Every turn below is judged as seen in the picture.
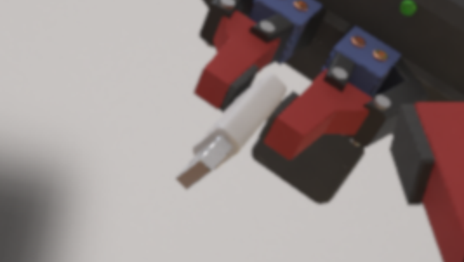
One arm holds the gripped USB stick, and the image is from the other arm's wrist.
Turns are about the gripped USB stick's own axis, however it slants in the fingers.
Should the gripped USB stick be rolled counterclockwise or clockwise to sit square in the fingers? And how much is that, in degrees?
counterclockwise, 19 deg
